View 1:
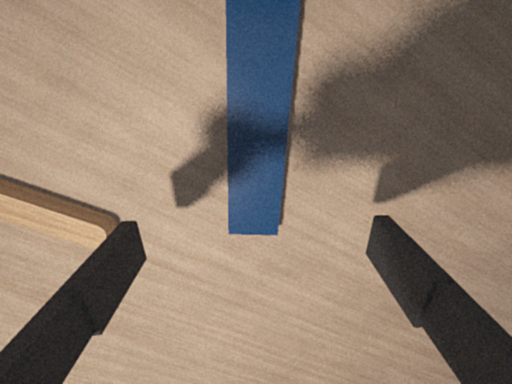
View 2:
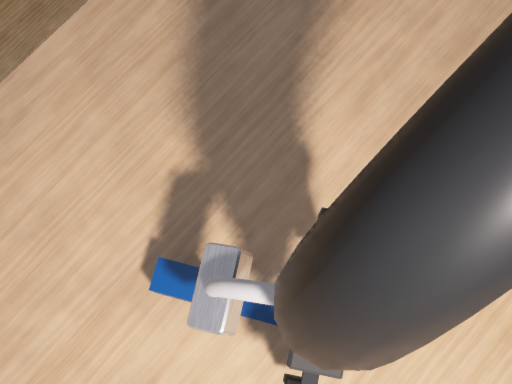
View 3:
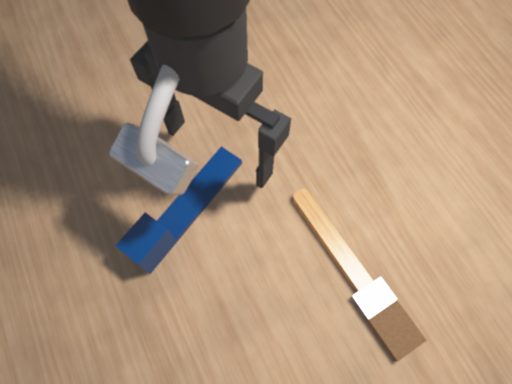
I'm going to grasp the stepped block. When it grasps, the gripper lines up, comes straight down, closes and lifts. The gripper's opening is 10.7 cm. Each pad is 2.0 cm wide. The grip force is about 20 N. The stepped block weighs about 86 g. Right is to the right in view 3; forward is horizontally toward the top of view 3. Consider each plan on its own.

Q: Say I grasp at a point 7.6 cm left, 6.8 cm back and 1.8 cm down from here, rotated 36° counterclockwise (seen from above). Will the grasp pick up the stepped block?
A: No

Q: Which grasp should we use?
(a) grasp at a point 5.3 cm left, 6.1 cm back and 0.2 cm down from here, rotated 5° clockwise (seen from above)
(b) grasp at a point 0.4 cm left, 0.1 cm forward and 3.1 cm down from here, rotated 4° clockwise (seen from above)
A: (b)

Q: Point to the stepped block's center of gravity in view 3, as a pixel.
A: (167, 224)

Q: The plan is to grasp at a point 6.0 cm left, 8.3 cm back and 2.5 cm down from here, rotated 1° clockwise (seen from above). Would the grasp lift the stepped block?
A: Yes.

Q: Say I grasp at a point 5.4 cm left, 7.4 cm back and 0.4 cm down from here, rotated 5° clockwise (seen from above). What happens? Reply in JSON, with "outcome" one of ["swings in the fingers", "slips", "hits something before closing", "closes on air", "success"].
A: {"outcome": "success"}

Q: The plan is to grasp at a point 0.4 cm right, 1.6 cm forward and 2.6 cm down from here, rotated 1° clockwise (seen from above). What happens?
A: A finger catches its edge, and pushes it aside.
